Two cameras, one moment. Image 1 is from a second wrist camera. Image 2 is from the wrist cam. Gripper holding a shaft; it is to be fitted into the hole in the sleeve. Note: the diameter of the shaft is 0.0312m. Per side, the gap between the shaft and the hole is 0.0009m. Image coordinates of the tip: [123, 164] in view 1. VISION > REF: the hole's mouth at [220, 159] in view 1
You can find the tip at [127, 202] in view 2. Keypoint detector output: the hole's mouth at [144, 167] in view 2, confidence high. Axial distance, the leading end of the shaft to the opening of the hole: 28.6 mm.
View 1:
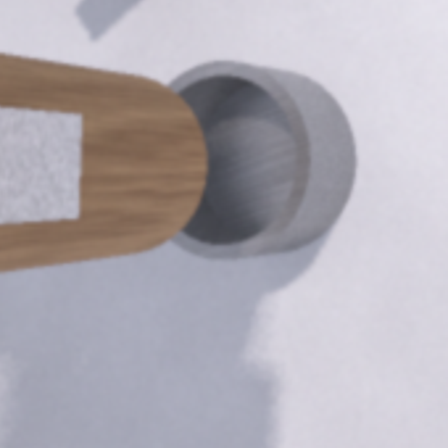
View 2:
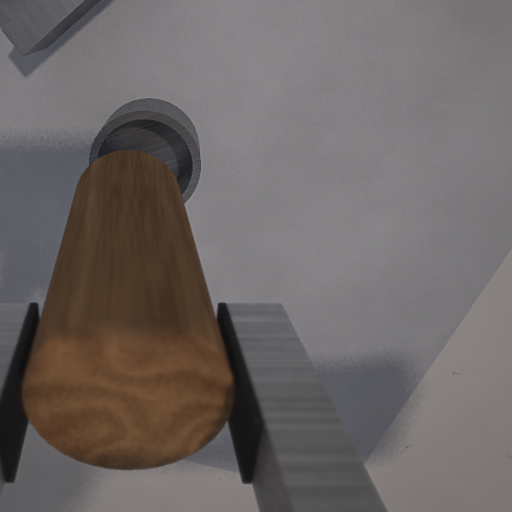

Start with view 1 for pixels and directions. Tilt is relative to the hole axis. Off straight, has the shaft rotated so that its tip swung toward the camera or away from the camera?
Away from the camera
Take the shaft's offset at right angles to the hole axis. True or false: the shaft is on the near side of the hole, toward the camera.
False
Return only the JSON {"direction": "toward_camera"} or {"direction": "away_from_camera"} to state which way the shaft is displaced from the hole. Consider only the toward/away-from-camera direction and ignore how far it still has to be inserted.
{"direction": "away_from_camera"}
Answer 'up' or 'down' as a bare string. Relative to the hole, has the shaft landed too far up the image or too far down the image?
down
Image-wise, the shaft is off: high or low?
Low
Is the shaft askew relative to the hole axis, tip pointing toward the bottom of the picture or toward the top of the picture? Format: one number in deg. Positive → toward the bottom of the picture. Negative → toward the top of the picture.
0.0
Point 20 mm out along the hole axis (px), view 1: [163, 158]
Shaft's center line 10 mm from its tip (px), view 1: [94, 163]
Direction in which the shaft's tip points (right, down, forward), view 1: [0.27, 0.05, 0.96]
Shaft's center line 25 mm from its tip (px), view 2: [127, 241]
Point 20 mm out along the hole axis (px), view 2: [138, 188]
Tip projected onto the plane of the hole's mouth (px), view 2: [136, 170]
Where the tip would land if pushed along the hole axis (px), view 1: [209, 165]
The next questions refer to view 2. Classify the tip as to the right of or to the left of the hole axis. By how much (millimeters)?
2 mm left
